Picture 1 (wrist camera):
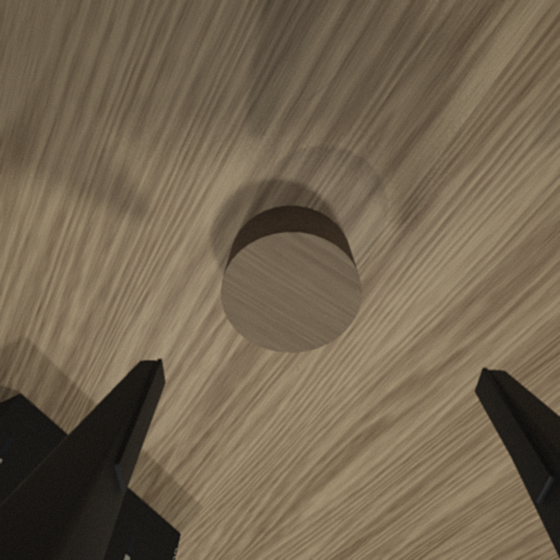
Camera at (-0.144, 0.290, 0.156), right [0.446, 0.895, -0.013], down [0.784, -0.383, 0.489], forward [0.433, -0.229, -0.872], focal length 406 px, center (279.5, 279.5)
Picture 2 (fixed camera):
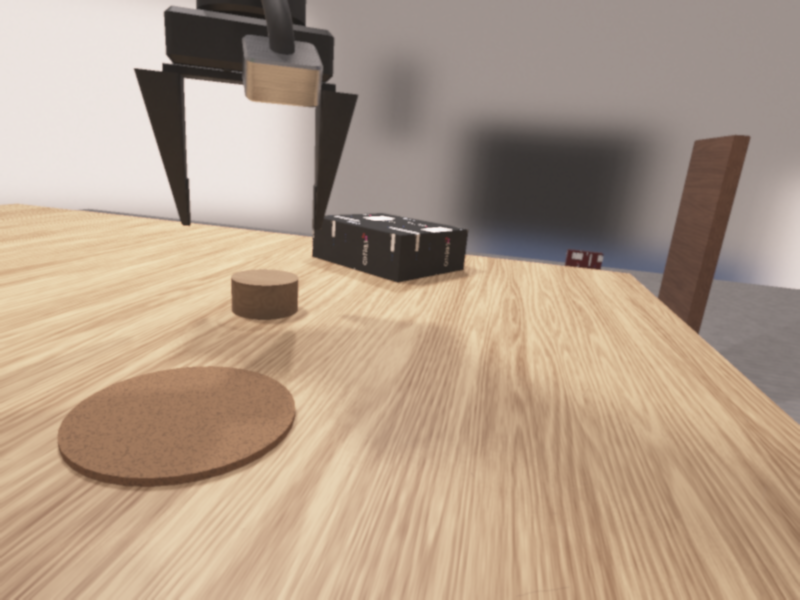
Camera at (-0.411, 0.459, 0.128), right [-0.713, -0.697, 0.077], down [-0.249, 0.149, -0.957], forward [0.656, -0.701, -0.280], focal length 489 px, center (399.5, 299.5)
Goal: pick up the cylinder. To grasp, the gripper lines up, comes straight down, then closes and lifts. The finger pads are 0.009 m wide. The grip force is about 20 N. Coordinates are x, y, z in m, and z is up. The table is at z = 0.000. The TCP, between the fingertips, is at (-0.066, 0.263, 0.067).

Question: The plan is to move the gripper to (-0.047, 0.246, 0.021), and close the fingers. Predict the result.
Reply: It slips out as the fingers close.

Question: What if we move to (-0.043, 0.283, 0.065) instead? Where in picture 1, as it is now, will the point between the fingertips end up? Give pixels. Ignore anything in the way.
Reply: (412, 400)

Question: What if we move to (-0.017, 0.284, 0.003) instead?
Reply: (393, 337)

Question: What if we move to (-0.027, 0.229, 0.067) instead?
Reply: (277, 484)

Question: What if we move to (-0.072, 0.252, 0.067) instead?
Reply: (278, 374)

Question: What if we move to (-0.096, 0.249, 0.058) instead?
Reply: (233, 298)

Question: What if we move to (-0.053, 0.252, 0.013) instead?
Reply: (300, 316)

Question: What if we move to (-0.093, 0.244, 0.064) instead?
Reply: (220, 324)
